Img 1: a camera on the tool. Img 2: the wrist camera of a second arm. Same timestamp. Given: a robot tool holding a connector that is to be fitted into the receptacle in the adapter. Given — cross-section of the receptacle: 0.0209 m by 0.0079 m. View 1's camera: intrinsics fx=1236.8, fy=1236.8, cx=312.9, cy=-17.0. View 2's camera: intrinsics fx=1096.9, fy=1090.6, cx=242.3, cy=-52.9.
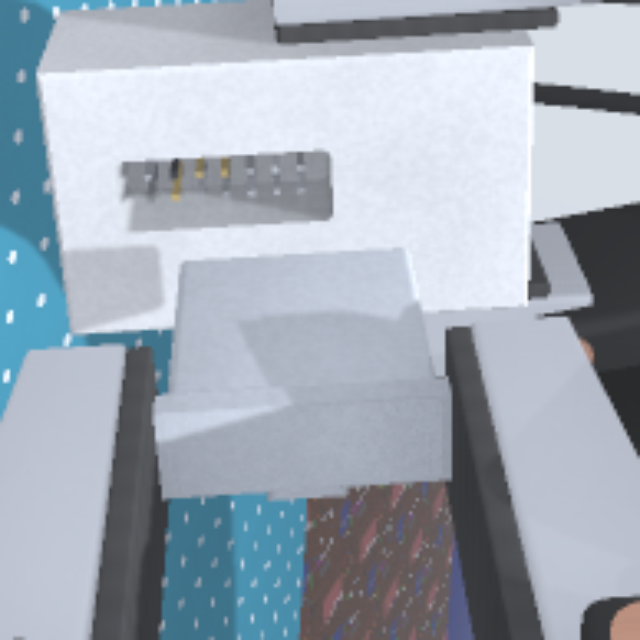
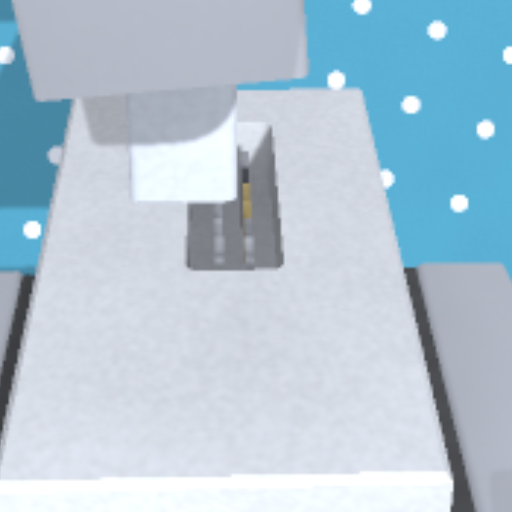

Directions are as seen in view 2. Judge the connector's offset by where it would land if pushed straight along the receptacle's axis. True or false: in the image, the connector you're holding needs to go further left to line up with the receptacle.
False

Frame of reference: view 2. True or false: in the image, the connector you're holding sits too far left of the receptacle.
True

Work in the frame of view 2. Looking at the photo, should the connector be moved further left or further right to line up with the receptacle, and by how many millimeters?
Further right, 3.7 mm

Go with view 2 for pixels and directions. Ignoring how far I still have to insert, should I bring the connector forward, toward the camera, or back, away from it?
I should bring it back.

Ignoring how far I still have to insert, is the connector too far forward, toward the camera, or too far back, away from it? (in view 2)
It's too far forward.
